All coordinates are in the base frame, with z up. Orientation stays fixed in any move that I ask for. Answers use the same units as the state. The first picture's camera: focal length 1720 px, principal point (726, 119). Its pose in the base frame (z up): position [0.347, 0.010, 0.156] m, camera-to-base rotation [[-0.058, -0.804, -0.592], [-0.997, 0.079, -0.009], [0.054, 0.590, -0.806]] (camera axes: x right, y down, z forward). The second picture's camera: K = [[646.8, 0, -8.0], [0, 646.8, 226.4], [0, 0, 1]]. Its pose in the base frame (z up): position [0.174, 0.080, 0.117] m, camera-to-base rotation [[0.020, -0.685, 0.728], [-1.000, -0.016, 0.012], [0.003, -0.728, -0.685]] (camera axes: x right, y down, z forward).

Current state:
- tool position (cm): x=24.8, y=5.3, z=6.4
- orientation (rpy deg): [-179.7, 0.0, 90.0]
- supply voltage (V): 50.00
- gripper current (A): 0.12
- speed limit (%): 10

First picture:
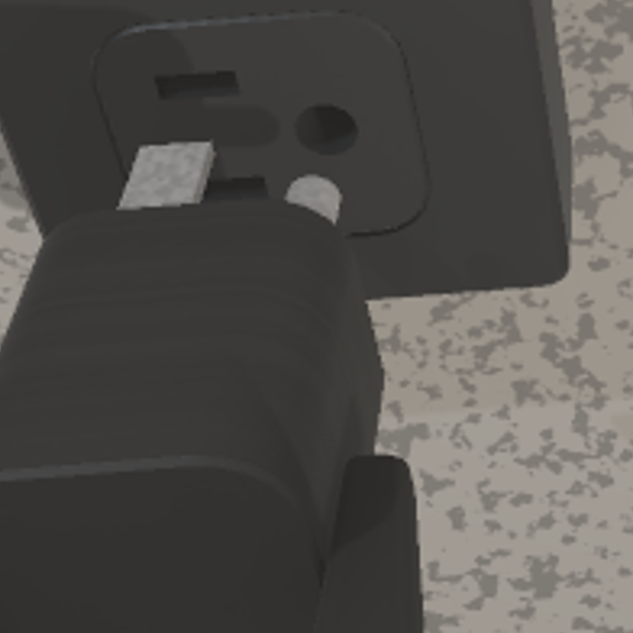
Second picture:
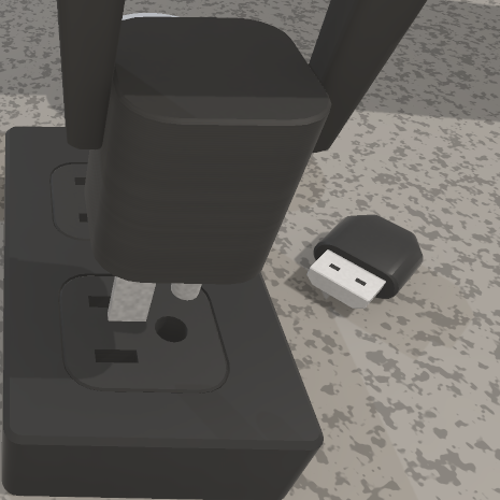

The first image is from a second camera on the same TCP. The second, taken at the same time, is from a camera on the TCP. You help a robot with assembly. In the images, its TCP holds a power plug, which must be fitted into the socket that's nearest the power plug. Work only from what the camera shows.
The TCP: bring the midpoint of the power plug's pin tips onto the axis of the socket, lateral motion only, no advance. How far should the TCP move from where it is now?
x=0.0, y=0.0, z=0.0
